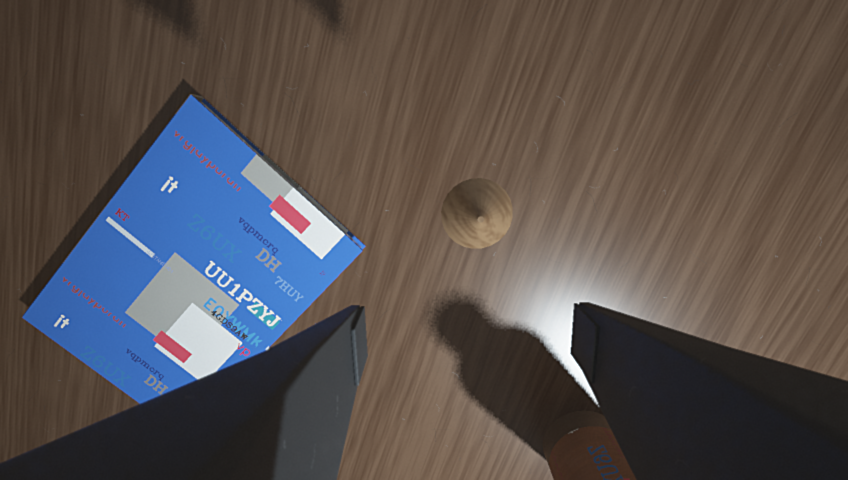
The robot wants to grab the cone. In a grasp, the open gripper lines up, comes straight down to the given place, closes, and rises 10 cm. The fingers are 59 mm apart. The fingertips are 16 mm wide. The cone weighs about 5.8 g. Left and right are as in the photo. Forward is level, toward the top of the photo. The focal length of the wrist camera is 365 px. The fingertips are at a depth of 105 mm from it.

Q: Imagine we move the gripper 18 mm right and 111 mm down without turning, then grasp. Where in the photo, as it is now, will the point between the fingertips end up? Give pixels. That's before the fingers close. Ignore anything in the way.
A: (480, 239)

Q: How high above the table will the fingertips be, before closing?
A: 13 mm

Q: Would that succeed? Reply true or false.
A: false
